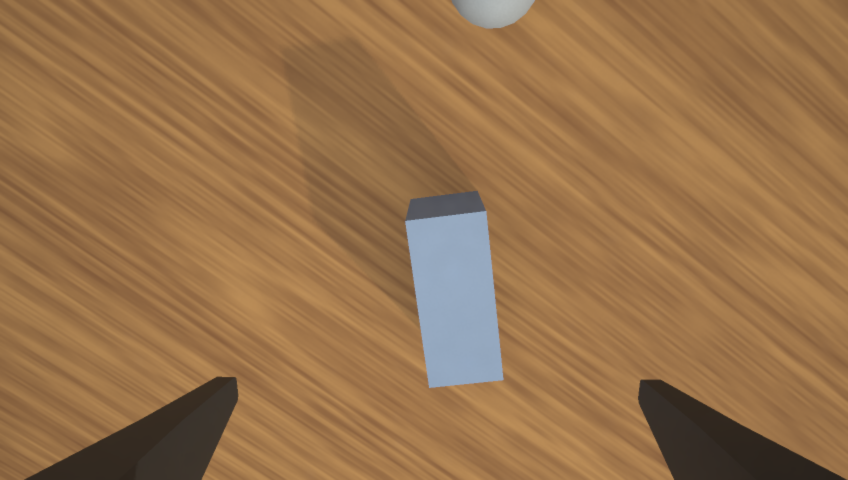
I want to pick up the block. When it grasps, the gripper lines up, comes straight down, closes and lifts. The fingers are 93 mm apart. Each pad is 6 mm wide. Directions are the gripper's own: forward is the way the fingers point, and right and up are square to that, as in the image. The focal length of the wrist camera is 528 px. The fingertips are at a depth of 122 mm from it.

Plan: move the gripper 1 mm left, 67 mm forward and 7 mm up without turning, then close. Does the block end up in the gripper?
Yes

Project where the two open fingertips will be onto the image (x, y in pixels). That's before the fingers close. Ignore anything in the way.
(301, 268) and (567, 268)

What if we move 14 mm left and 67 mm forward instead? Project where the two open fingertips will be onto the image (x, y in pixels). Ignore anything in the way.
(265, 286) and (527, 286)

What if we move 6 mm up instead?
(234, 362) and (641, 365)
